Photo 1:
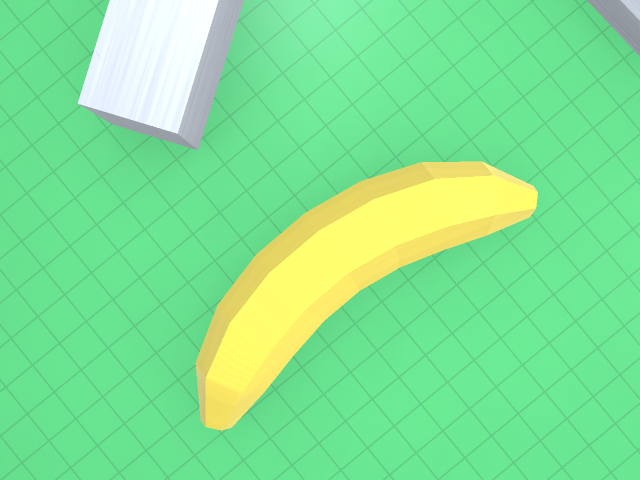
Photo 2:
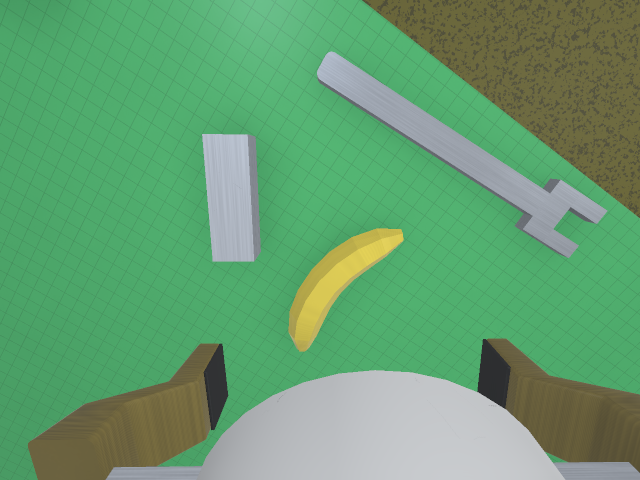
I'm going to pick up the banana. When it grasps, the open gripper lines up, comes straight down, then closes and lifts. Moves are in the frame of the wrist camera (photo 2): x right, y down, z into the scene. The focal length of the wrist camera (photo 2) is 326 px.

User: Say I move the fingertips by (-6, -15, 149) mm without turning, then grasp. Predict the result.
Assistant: It's held firmly, and lifts cleanly.

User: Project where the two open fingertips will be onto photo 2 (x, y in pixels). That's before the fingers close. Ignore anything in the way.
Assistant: (269, 280) and (384, 278)
